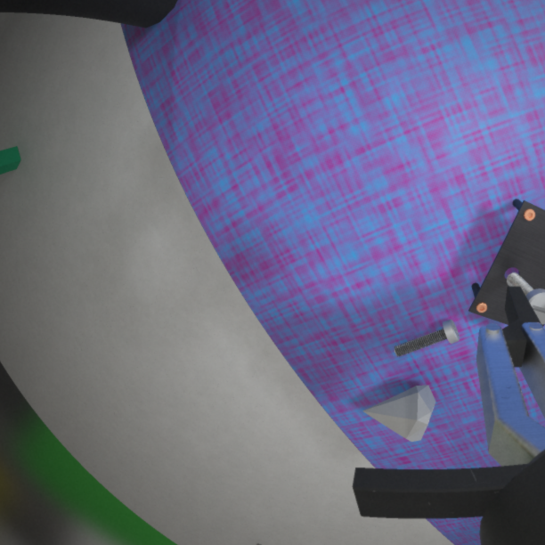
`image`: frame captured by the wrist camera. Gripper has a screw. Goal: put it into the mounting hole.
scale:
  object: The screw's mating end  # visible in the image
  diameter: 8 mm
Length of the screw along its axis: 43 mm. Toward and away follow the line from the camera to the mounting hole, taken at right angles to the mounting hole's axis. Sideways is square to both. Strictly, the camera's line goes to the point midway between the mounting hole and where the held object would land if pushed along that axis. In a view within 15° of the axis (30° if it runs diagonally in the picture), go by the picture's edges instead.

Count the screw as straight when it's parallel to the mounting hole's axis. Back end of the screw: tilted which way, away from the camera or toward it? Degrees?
Toward the camera, 5°
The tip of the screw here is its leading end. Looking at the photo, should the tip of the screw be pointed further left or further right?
It should be pointed further right.
